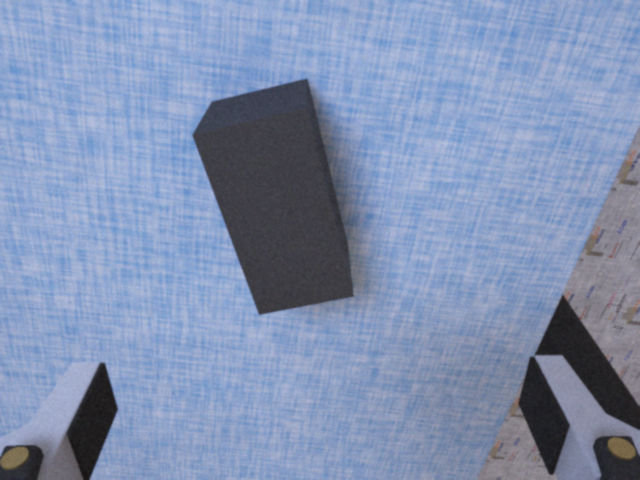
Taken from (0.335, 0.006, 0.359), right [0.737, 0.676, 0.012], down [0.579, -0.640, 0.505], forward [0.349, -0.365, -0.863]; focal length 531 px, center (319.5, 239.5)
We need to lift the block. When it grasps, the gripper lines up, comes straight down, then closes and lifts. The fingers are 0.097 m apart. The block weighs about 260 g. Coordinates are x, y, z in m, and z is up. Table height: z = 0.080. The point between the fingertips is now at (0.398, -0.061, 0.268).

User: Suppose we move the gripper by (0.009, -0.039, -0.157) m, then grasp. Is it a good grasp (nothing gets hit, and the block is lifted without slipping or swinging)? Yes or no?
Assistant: Yes

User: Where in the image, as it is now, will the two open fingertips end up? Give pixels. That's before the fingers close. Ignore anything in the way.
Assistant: (185, 212) and (370, 209)

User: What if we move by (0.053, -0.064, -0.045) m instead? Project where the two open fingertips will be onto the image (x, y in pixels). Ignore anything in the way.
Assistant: (180, 454) and (430, 450)

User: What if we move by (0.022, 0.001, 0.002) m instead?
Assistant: (191, 434) and (585, 428)

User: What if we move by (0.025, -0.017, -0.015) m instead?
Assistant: (173, 421) and (510, 416)
